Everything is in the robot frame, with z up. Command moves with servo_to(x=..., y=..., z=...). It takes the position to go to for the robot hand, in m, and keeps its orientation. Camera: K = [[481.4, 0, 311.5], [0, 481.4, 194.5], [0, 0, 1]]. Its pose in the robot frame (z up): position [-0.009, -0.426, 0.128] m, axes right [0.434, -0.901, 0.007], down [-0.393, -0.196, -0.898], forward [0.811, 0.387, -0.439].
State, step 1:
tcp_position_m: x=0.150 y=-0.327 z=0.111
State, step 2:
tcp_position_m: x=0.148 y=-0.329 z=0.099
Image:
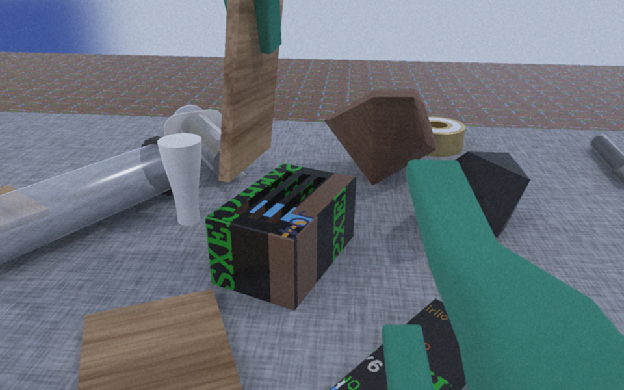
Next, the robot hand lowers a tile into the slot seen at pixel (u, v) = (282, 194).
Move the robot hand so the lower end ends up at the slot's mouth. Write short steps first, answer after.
Now at x=0.148 y=-0.329 z=0.099
Move by x=0.017 y=-0.006 z=-0.021
x: 0.148 + 0.017 = 0.165
y: -0.329 - 0.006 = -0.335
z: 0.099 - 0.021 = 0.078
Answer: servo_to(x=0.165, y=-0.335, z=0.078)
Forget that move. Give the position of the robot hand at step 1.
x=0.150 y=-0.327 z=0.111
